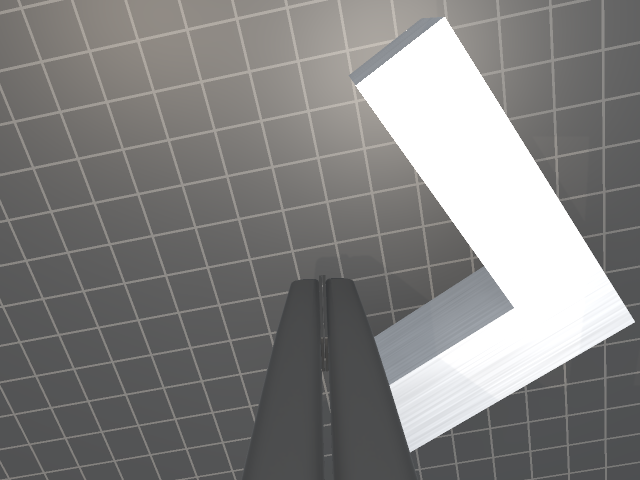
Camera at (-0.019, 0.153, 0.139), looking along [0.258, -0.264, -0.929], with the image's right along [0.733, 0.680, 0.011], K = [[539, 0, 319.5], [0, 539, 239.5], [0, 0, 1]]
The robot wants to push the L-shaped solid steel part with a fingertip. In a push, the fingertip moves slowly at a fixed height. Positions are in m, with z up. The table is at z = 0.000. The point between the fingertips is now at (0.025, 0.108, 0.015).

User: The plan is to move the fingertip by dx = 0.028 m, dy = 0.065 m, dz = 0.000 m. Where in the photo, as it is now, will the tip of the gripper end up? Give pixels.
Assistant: (593, 183)

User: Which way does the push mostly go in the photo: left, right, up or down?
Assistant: right

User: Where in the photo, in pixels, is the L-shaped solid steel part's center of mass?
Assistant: (469, 264)

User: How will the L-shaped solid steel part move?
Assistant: It slides, and turns clockwise by about 30° (seen from above).
